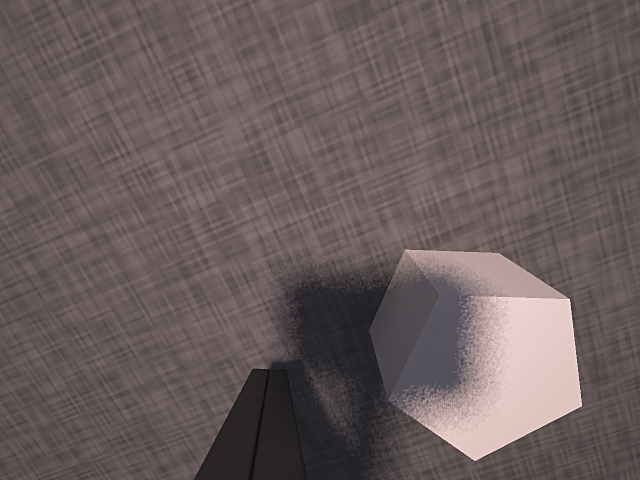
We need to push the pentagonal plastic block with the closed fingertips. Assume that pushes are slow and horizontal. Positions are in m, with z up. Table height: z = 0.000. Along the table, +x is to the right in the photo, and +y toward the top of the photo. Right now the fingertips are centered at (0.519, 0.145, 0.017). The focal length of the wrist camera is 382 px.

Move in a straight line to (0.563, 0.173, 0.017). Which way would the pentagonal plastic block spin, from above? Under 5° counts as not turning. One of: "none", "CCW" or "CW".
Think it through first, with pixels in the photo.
The push goes from (270, 389) to (467, 278).
In the photo, it goes mostly right.
The center of mass is at (463, 338). Projected to the push's height, it's at (467, 343).
The push's line passes above the center of mass.
Pushing right, above the center of mass, turns it clockwise.
Answer: CW

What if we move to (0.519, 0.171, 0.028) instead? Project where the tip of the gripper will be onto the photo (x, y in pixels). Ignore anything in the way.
(259, 308)
